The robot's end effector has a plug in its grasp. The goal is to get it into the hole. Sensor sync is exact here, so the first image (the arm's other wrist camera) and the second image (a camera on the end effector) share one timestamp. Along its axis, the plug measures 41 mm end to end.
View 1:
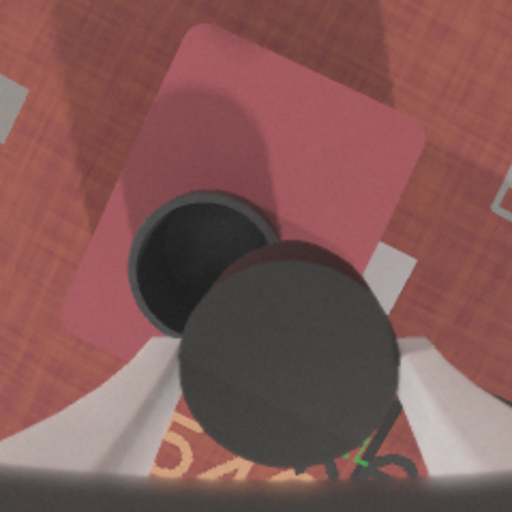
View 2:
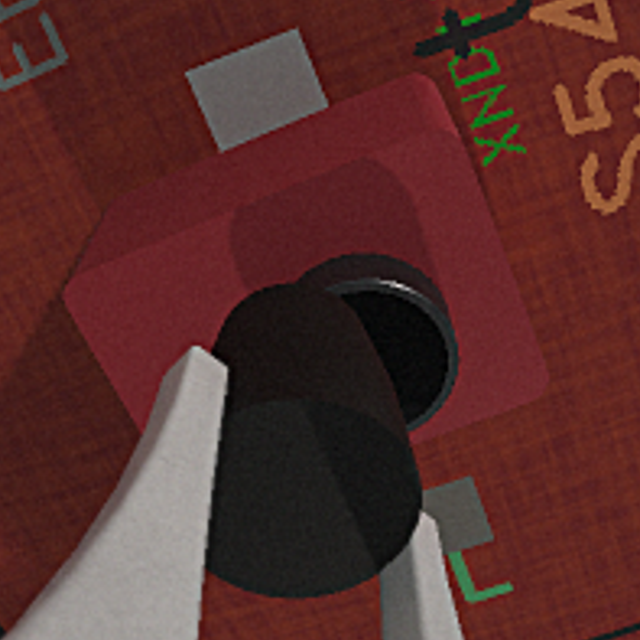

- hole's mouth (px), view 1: x=205, y=272
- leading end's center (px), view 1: x=293, y=301
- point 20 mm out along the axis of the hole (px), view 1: x=193, y=289
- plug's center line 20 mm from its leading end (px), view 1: x=291, y=329
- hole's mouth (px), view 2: x=365, y=366
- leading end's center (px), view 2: x=292, y=351
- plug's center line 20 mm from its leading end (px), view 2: x=294, y=418
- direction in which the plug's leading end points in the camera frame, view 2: [0.00, -0.42, 0.91]
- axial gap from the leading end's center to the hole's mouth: 20.0 mm
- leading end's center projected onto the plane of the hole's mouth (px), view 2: x=294, y=296
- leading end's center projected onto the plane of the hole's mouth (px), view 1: x=292, y=281
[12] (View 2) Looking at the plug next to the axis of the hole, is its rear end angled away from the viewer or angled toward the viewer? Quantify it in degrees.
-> 0.4° toward
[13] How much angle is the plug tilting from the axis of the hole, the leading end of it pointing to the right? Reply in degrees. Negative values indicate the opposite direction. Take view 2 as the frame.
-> -2.0
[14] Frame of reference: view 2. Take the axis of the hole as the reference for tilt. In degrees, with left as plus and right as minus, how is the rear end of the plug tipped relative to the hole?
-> -2.0°
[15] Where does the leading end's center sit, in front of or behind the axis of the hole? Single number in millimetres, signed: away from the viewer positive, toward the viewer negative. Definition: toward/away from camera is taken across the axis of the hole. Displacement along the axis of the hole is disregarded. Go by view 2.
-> -15.0
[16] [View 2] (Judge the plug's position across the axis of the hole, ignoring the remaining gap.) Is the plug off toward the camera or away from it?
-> toward
